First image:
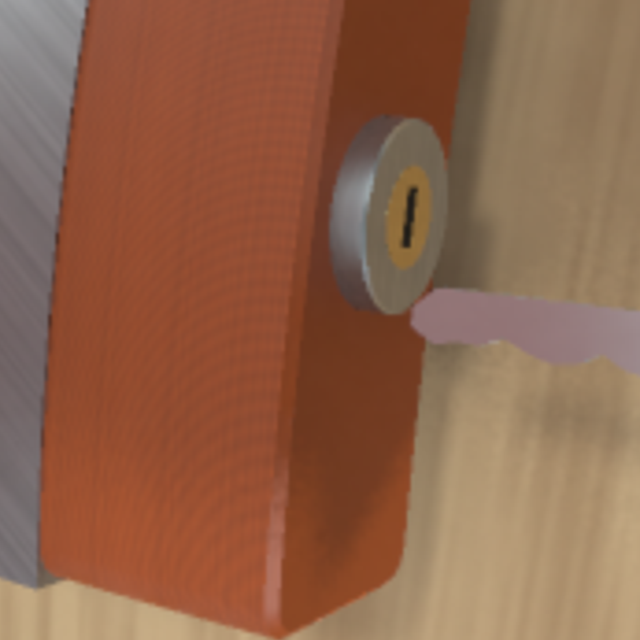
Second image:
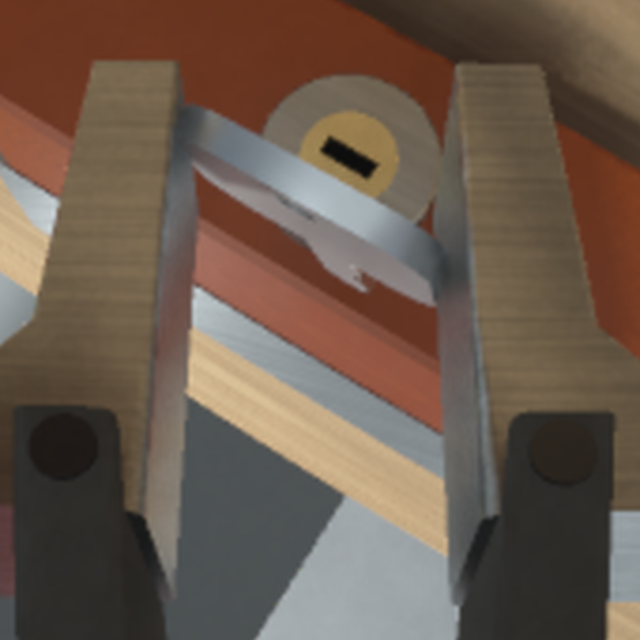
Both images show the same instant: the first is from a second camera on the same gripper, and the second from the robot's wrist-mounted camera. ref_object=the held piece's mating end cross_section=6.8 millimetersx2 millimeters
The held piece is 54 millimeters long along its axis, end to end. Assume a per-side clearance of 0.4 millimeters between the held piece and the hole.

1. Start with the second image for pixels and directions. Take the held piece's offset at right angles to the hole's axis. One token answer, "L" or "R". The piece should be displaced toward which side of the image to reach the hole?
L
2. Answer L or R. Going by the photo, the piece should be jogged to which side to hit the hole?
L
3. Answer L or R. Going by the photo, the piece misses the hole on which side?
R
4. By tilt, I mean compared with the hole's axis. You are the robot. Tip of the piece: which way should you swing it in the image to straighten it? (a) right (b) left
b
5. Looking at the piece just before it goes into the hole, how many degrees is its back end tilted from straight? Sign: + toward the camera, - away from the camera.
+7.6°
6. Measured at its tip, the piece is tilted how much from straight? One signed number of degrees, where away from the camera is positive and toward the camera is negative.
+7.6°
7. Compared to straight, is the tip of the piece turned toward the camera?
No
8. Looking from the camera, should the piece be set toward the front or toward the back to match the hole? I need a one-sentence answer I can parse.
It should be set toward the back.
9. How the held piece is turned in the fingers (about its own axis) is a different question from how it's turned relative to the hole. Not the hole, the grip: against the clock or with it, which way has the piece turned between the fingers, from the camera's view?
with
